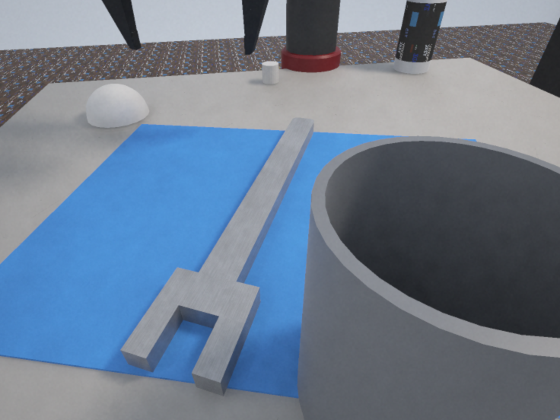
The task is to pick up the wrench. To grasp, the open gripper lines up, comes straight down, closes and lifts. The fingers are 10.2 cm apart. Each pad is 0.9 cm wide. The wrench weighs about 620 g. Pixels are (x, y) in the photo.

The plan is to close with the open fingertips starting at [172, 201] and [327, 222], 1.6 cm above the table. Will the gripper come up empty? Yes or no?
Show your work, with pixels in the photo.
Way in: clear.
Between the pads: nothing. They close 0.3 cm short of it.
Answer: Yes
